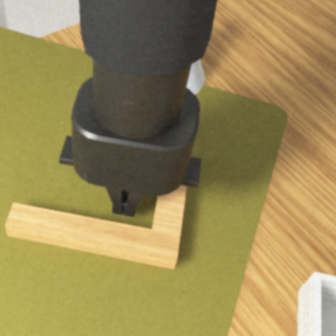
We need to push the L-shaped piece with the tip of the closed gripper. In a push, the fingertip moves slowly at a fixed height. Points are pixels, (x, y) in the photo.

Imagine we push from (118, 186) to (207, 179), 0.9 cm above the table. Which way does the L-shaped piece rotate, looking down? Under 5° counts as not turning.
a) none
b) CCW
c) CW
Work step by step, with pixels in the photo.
In the photo, it goes mostly right.
The center of mass is at (122, 219).
The push's line passes above the center of mass.
Pushing right, above the center of mass, turns it clockwise.
Answer: c
